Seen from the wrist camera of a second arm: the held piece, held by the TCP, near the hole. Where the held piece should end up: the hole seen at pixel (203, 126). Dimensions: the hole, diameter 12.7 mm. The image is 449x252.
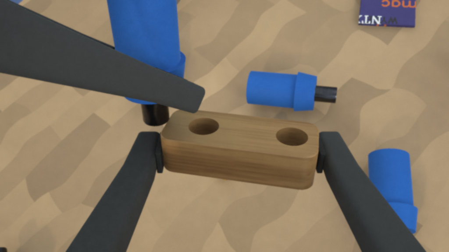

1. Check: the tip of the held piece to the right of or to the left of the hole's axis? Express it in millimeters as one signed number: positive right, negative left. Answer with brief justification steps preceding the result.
Leading end at (156, 119), hole at (203, 126)
Gap along the axis ≈ 0.1 mm
Pushed straight in, it lands at (156, 119)
Its miss has a component of 46.6 px left
Scale that way ≈ 2.41 px/mm
Offset = 46.6 / 2.41 = 19.3 mm
=> -19.3
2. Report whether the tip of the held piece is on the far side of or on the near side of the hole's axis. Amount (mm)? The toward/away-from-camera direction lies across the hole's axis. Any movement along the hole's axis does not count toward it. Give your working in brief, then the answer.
Leading end at (156, 119), hole at (203, 126)
Gap along the axis ≈ 0.1 mm
Pushed straight in, it lands at (156, 119)
Its miss has a component of 10.1 px to the far side
Scale that way ≈ 1.3 px/mm
Offset = 10.1 / 1.3 = 7.8 mm
=> far side, 7.8 mm
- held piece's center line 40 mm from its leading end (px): (145, 27)
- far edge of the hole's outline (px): (202, 117)
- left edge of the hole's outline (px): (188, 127)
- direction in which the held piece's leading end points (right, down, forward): [0.00, 0.83, 0.56]
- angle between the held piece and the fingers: 54 degrees
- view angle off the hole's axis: 56 degrees
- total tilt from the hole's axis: 0 degrees
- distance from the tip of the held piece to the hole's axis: 20.8 mm
